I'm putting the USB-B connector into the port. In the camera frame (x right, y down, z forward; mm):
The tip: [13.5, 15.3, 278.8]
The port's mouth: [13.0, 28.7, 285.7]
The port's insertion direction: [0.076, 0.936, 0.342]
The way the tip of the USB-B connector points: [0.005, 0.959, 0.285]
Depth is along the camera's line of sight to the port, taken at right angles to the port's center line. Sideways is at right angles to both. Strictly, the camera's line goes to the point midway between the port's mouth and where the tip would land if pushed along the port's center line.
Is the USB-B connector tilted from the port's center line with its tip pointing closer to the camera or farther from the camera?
closer
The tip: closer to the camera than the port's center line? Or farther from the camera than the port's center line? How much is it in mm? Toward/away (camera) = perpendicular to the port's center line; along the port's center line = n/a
closer, 1.8 mm
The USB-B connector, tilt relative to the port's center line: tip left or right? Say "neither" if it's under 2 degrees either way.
left
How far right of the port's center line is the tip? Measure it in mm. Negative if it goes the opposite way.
1.7
